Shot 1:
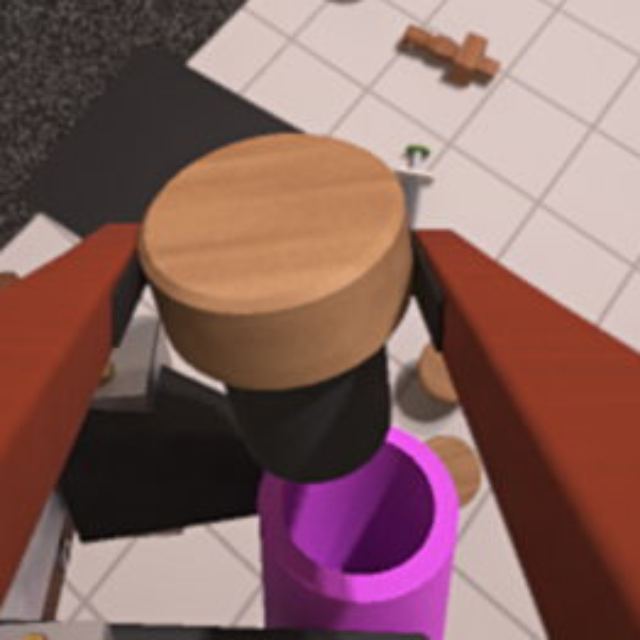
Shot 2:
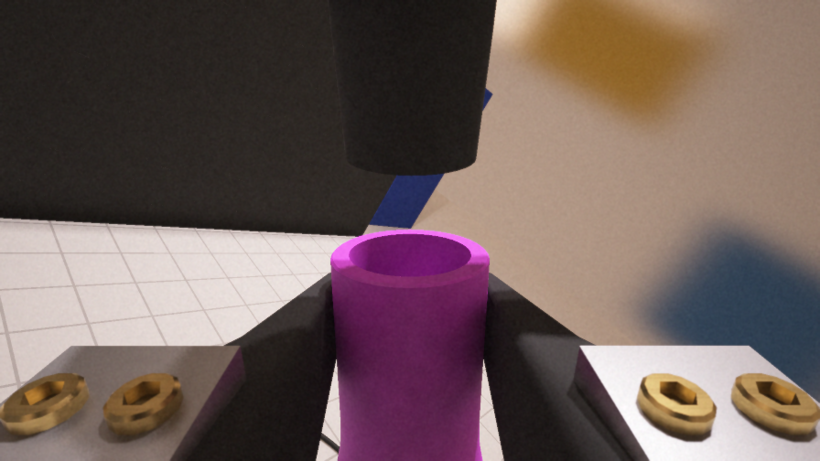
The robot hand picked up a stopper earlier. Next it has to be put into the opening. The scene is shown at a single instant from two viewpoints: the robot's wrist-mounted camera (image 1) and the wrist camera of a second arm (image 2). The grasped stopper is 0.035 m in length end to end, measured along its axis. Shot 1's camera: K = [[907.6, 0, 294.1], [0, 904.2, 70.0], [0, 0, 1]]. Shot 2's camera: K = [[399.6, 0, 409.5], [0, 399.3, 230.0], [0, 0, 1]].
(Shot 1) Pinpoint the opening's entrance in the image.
(357, 499)
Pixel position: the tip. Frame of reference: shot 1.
(317, 416)
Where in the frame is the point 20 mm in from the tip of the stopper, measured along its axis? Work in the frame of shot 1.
(291, 305)
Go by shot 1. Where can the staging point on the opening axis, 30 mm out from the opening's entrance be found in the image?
(362, 347)
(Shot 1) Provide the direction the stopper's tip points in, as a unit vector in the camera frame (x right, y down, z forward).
[0.17, 0.85, 0.50]
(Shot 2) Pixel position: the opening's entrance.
(410, 252)
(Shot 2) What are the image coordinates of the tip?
(411, 155)
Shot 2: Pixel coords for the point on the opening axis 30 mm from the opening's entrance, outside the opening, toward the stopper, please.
(410, 72)
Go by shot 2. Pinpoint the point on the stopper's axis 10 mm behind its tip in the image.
(411, 86)
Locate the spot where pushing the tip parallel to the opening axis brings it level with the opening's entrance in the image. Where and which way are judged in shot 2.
(410, 263)
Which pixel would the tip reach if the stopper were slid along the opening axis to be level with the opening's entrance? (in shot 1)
(317, 501)
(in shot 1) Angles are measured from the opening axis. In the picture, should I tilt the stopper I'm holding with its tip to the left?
Yes
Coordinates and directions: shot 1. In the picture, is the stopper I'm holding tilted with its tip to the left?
No
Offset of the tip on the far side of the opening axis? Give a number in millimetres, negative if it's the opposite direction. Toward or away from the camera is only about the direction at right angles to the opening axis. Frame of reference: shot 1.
-0.5
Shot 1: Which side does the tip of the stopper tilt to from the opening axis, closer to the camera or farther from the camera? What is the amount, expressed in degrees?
0.9 degrees farther
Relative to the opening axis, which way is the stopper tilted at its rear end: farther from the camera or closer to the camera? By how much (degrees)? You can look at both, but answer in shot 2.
8.8 degrees closer
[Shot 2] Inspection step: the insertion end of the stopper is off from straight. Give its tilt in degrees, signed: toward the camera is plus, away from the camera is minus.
-8.8°
